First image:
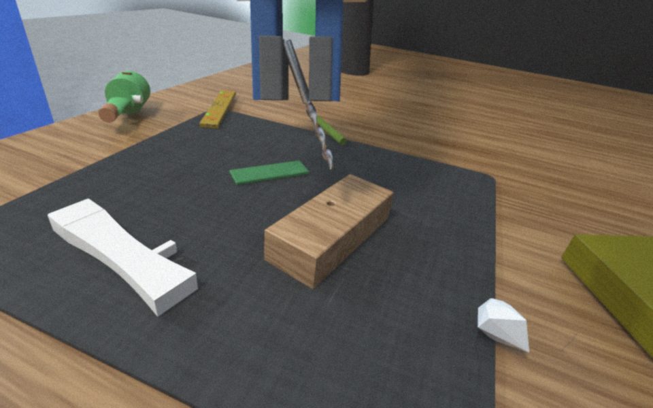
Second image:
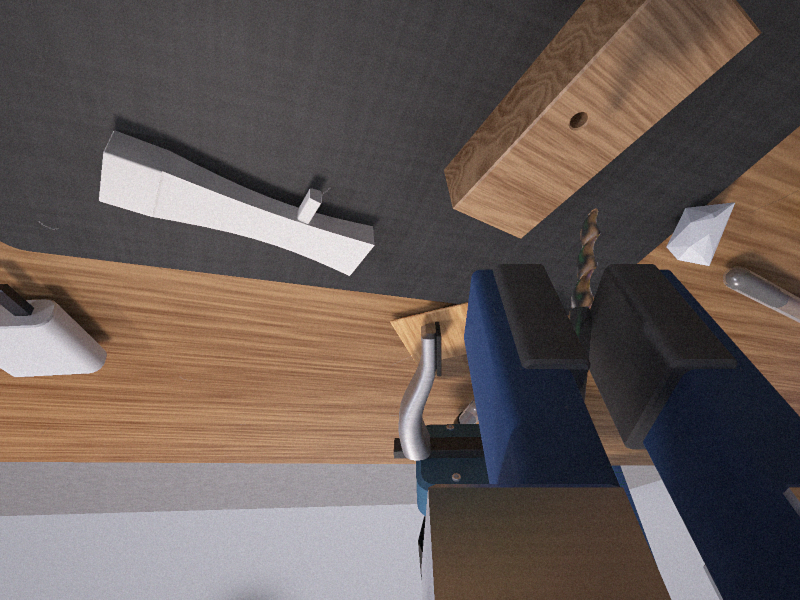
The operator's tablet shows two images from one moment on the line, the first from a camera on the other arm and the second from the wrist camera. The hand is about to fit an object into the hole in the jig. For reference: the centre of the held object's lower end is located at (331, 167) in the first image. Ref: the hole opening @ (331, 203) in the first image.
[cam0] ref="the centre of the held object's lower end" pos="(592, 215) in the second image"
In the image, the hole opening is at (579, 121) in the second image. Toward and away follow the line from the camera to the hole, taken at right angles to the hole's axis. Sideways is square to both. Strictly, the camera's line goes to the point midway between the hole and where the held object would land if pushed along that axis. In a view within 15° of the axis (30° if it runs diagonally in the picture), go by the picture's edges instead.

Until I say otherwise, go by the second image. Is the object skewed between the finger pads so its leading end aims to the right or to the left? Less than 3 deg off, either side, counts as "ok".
Right
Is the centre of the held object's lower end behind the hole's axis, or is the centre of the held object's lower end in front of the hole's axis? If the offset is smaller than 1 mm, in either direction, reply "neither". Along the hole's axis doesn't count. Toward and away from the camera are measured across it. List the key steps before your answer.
The second image: leading end at (592, 215), hole at (579, 121)
The first image: leading end at (331, 167), hole at (331, 203)
Let g be the gap along the axis, d the offset away from the second image's camera, and s the offset to the right in the second image
s ≈ -7.5 mm
In the second image it looks 21.9 mm out along the axis: 0.66 g + 0.75 d + 0.03 s = 21.9
In the first image it looks 17.8 mm out along the axis: 0.84 g - 0.41 d + 0.35 s = 17.8
Solving: g = 27.1 mm, d = 5.7 mm
Final answer: Behind
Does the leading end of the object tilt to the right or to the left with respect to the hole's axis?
Right
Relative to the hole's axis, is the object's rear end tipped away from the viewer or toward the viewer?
Toward
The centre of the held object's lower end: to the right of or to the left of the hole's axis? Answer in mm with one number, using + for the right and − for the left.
-7.5
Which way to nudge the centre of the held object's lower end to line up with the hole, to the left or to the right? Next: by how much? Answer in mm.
Right, 7.5 mm
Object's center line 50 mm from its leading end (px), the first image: (295, 67)
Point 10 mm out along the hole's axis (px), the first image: (332, 188)
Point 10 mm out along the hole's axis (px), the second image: (591, 143)
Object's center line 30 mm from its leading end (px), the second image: (582, 299)
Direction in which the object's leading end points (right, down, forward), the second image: [0.34, -0.73, 0.60]
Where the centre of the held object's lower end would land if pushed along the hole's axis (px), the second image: (560, 149)
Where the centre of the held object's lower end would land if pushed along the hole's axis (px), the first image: (326, 211)
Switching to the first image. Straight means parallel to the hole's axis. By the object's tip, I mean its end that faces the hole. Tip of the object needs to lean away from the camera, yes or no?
Yes
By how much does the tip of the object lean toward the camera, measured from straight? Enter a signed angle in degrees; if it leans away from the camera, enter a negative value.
5°
